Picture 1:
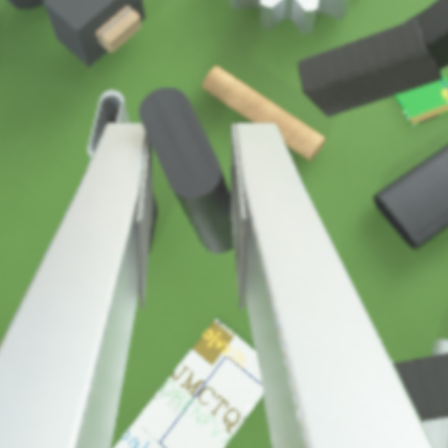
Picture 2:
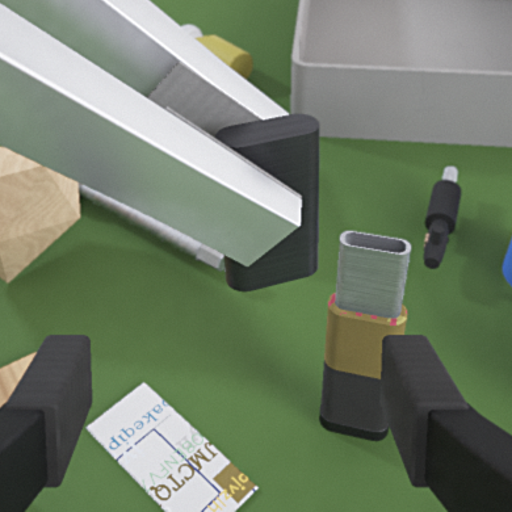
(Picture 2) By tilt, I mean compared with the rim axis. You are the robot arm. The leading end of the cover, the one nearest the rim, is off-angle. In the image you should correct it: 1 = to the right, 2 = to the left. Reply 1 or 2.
2
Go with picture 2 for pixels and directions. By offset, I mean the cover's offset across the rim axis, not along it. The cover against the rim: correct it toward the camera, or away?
away
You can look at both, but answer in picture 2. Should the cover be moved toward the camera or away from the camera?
away from the camera
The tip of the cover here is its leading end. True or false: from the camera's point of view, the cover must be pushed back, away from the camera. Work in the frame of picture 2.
True
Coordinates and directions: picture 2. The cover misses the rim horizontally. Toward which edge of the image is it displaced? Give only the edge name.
left
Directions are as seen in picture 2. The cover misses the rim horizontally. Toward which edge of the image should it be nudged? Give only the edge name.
right
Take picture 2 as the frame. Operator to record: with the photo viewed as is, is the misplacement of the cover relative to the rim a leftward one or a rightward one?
Leftward
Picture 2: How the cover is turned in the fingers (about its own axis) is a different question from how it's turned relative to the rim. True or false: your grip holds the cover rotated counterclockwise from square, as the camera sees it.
True
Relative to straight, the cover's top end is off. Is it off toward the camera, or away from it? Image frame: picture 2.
away
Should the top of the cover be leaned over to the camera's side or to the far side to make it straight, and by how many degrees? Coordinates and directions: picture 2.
To the camera's side, 6 degrees.
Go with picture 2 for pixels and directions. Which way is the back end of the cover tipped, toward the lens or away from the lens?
Away from the lens
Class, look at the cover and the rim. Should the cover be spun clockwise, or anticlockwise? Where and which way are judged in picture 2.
clockwise
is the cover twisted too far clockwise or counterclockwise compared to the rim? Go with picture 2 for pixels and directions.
counterclockwise
